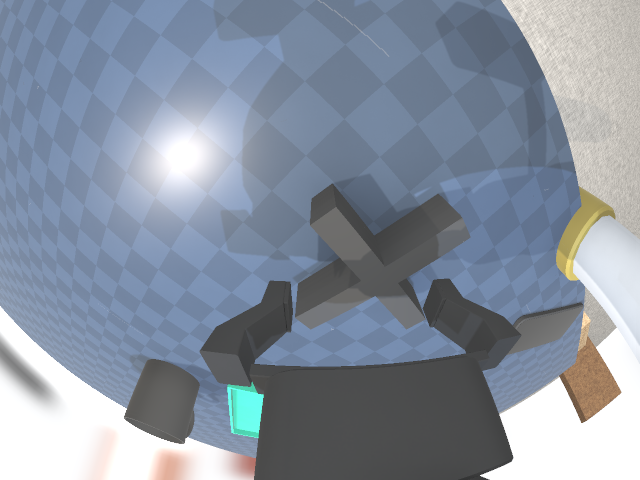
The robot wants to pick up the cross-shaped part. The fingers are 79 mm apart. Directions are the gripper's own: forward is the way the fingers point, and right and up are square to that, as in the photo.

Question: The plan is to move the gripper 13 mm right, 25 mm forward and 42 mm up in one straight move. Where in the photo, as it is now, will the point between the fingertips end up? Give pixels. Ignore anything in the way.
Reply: (386, 210)

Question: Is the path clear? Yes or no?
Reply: No
